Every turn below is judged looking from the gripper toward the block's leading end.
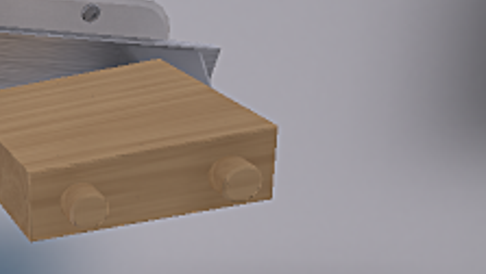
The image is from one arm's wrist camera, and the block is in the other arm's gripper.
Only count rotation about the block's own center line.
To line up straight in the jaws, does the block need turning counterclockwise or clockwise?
counterclockwise
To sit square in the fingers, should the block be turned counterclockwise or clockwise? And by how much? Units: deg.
counterclockwise, 16°
